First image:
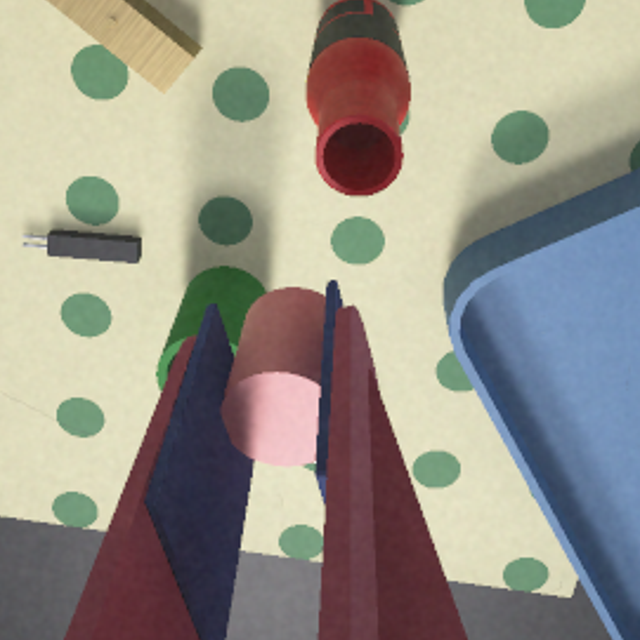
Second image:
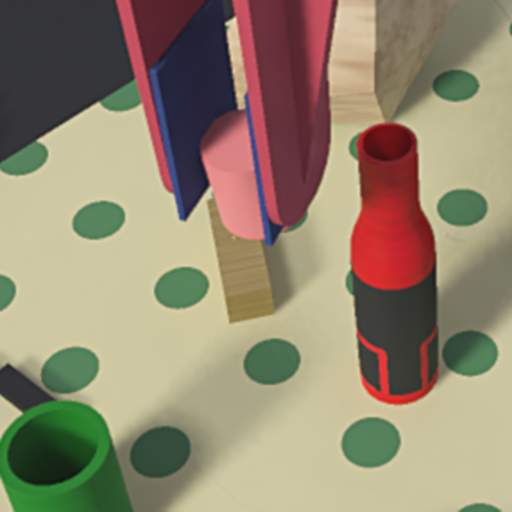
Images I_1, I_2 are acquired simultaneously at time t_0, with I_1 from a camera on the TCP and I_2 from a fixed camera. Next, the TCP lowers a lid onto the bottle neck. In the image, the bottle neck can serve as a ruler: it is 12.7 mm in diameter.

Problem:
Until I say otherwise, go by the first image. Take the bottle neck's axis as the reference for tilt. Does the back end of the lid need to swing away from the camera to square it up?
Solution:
No

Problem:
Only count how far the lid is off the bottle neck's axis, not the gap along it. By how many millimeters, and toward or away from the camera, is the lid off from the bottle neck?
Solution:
29 mm away from the camera.

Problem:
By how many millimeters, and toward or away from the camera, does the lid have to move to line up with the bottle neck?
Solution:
29 mm toward the camera.

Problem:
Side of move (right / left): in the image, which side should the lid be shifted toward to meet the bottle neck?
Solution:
Right

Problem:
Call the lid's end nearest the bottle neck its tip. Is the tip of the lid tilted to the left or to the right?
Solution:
The tip is tilted to the right.

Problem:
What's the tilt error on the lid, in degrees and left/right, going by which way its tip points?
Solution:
2° right

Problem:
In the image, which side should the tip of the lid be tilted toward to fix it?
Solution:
Left
